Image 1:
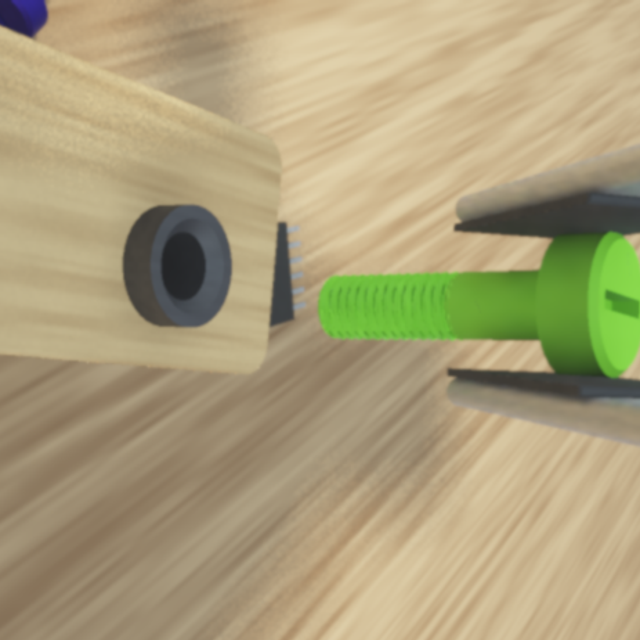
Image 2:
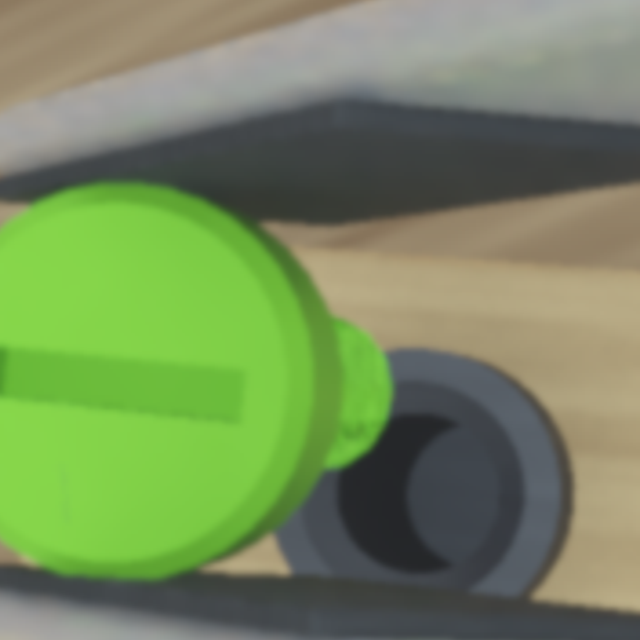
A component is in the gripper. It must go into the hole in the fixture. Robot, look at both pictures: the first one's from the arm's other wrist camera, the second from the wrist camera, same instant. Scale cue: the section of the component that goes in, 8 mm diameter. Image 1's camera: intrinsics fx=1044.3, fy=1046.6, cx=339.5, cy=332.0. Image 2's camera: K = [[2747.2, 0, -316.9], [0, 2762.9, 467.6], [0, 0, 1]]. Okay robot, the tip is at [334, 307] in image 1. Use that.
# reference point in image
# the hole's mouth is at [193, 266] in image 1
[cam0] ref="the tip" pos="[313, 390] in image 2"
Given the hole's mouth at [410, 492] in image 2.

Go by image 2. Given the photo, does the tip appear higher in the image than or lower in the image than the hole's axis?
Higher
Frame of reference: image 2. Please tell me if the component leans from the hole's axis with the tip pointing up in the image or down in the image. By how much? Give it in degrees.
2 degrees up
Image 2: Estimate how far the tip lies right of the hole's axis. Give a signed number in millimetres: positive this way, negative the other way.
0
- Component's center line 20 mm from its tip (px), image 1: [479, 305]
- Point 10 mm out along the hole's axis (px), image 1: [251, 266]
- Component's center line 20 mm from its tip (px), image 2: [215, 386]
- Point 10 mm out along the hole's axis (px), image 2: [370, 491]
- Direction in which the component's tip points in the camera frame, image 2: [0.42, -0.02, 0.91]
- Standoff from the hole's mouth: 23 mm
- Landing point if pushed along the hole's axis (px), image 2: [414, 407]
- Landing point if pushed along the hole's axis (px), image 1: [191, 302]
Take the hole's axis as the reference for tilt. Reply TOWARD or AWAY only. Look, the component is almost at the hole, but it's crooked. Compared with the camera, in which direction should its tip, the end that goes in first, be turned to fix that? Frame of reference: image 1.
TOWARD
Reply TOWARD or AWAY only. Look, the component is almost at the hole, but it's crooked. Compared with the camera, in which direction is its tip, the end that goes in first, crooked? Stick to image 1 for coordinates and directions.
AWAY
